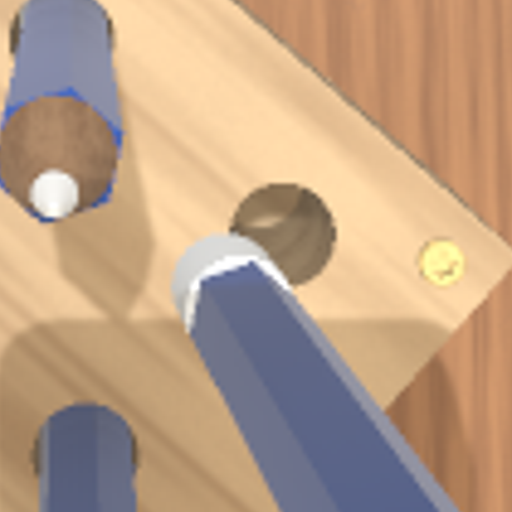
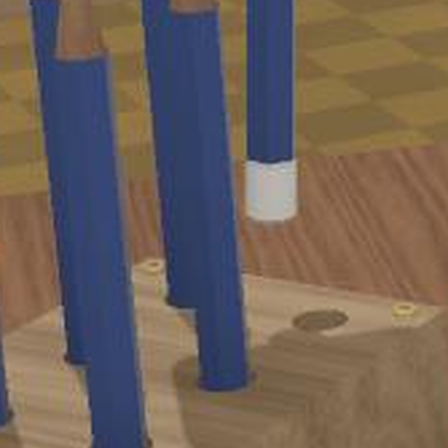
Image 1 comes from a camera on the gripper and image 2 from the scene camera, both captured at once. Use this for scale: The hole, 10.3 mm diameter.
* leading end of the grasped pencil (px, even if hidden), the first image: (222, 283)
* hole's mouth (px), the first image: (282, 235)
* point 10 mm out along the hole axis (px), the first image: (293, 257)
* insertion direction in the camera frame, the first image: [0.01, 0.03, 1.00]
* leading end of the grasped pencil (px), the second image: (271, 217)
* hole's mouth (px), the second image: (320, 320)
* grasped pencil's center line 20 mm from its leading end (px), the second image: (270, 111)
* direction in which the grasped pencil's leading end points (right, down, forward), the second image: [-0.06, 0.96, 0.28]
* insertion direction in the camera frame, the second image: [0.01, 0.95, 0.30]
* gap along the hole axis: 21.2 mm
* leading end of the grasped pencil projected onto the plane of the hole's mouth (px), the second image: (279, 325)
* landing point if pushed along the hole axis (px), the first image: (207, 233)
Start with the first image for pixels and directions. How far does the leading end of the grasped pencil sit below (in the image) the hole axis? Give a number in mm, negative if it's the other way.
-0.1
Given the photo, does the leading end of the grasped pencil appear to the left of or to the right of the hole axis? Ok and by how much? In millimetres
7.3 mm left
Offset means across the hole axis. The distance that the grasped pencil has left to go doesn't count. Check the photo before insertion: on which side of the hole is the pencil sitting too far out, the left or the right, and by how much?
The left, 7.3 mm
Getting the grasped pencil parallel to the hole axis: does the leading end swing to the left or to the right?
right
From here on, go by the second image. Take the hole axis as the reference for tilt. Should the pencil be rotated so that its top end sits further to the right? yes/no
no
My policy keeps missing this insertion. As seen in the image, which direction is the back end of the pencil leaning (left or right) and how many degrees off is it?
Right, 4 degrees
